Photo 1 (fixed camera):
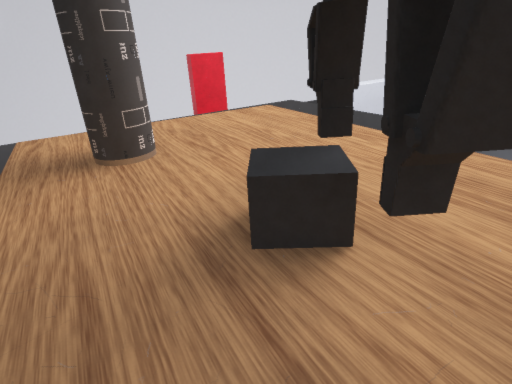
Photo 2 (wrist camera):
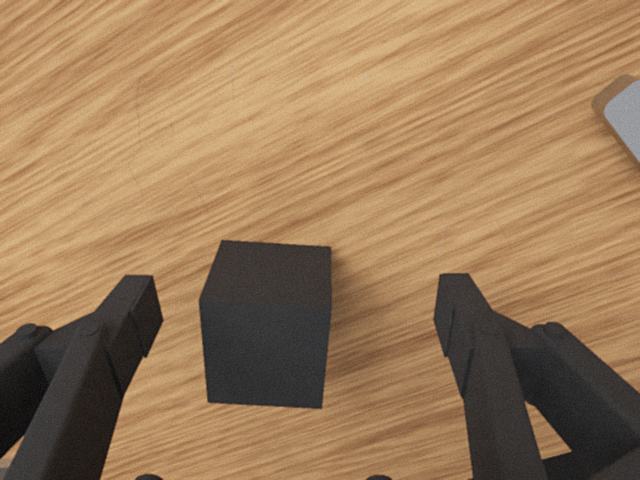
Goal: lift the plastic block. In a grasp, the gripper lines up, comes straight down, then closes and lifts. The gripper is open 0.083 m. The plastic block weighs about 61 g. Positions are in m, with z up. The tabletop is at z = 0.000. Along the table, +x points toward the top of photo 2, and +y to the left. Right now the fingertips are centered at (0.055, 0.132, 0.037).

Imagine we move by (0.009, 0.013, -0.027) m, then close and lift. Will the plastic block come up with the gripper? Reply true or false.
false

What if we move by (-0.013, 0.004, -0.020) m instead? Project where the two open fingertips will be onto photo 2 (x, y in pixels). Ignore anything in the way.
(172, 293) and (409, 292)
